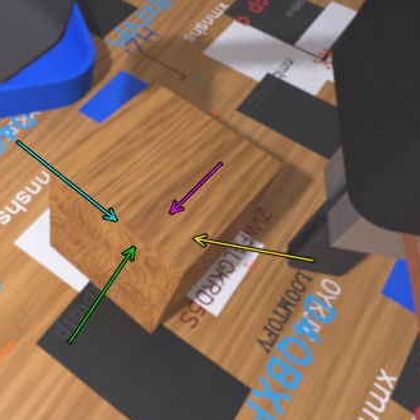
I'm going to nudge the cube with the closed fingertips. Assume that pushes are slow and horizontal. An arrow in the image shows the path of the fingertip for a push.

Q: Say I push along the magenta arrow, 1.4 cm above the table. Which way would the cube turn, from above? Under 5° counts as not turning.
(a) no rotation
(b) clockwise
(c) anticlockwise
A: a
